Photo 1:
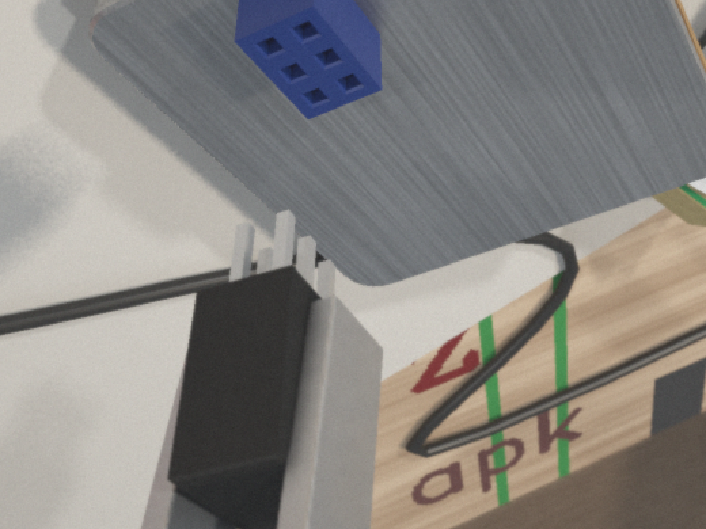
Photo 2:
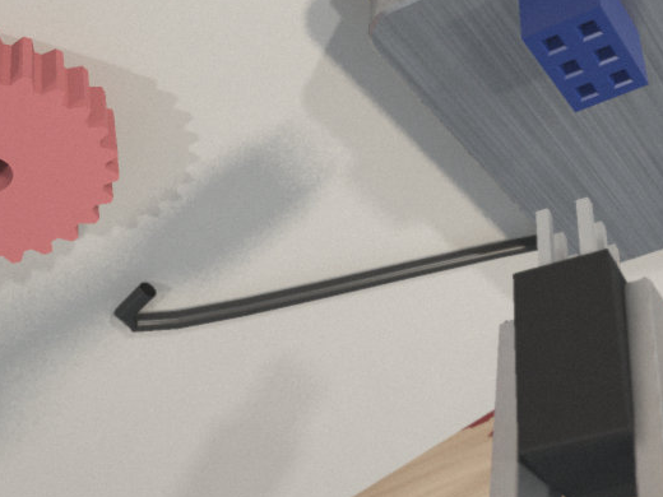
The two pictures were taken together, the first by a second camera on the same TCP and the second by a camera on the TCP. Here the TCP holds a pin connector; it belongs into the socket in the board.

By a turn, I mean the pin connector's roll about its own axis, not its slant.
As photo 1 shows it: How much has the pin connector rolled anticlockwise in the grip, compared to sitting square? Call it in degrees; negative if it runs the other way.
-5
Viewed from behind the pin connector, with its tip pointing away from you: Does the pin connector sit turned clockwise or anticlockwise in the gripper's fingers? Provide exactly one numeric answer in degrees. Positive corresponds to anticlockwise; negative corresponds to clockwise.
-5
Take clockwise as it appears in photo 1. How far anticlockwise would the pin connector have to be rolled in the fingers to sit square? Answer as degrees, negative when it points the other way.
5
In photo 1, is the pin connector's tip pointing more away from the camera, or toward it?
away
